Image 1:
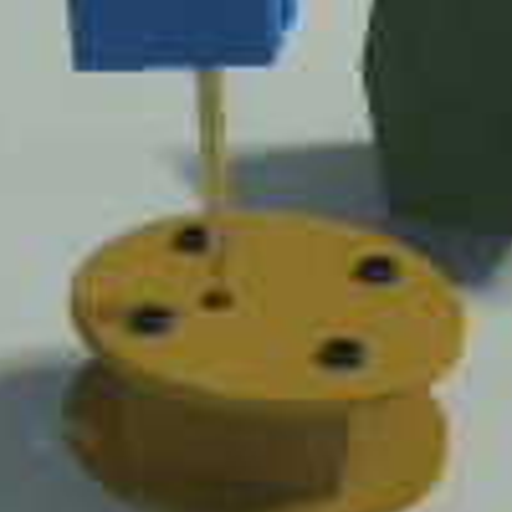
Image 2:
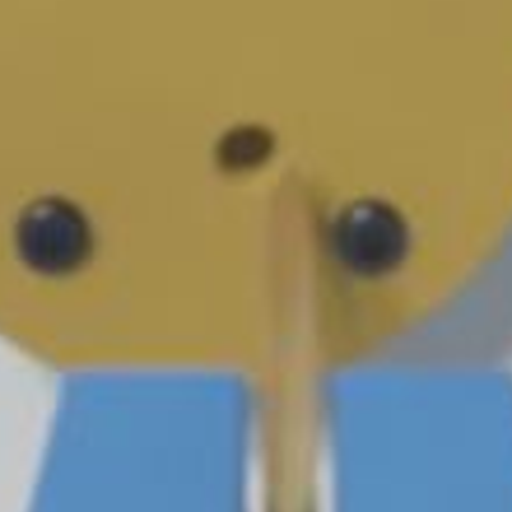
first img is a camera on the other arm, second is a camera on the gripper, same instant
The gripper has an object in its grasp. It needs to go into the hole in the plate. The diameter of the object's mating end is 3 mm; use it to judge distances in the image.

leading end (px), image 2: (290, 166)

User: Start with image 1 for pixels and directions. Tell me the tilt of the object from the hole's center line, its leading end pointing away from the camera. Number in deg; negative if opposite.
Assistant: -10

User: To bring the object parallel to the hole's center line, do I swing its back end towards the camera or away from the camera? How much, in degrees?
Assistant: 10° towards
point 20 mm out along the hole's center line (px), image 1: (226, 145)
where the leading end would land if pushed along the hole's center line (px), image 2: (283, 142)
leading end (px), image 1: (220, 285)
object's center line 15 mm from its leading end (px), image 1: (213, 161)
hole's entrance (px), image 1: (212, 298)

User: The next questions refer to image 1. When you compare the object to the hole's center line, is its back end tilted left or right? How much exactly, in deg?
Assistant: 8° left

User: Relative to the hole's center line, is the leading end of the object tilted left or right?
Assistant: right
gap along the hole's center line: 0.3 cm
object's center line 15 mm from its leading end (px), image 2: (290, 325)
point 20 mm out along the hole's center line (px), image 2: (296, 324)
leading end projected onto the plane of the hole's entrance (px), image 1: (217, 308)
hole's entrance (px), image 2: (248, 158)

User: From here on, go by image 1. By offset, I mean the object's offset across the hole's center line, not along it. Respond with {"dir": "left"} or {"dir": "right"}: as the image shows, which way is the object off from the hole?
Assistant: {"dir": "right"}

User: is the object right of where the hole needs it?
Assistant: yes

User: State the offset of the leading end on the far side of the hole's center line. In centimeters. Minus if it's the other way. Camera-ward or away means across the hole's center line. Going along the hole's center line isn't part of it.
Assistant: -0.2

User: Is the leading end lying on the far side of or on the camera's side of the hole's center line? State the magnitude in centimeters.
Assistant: 0.2 cm to the camera's side

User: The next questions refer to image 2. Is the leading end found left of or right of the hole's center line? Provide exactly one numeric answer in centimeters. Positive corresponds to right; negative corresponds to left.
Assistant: 0.2

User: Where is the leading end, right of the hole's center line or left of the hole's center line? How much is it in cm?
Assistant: 0.2 cm right
